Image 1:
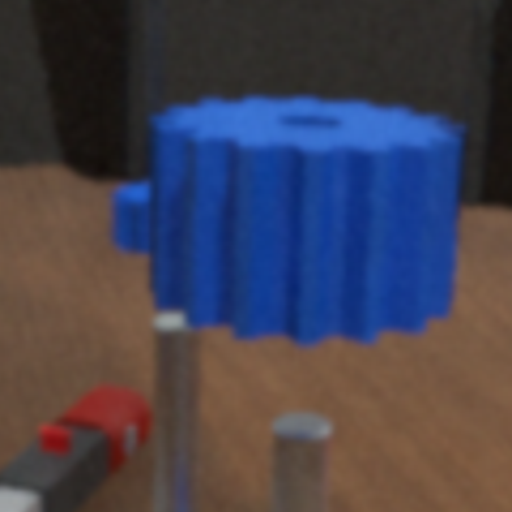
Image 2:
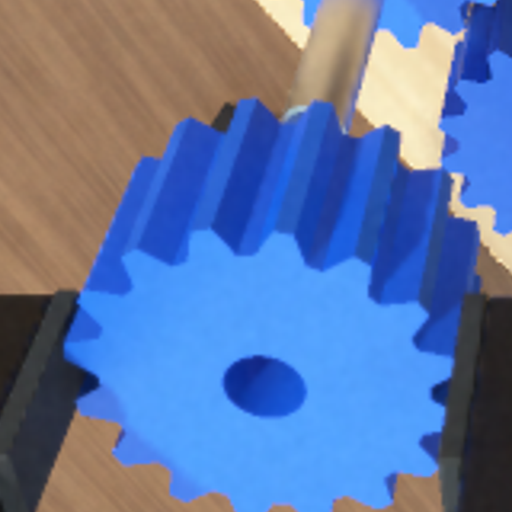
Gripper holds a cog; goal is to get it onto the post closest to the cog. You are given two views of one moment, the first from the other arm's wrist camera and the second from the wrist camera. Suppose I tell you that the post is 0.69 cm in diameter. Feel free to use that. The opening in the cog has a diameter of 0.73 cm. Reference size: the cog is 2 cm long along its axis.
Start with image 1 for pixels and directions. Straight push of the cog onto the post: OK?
No. Shift the cog 0.7 mm to the right and 3.8 mm toward the viewer. Then guide it straight on.

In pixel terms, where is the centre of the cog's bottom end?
(301, 294)

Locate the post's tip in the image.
(302, 422)

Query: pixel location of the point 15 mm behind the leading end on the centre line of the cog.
(307, 163)

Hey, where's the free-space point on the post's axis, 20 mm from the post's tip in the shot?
(309, 251)

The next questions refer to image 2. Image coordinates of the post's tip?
(311, 136)

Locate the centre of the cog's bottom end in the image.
(303, 249)

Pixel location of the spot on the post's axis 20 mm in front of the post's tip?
(274, 258)

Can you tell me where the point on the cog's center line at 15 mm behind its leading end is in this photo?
(274, 352)

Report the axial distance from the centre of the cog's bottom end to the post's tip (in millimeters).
13.9 mm

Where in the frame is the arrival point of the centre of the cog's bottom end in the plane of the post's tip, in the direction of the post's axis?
(327, 166)

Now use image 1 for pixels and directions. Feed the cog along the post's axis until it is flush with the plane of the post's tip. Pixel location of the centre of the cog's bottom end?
(297, 409)

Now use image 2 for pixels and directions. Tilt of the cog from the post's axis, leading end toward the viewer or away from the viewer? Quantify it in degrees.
0°
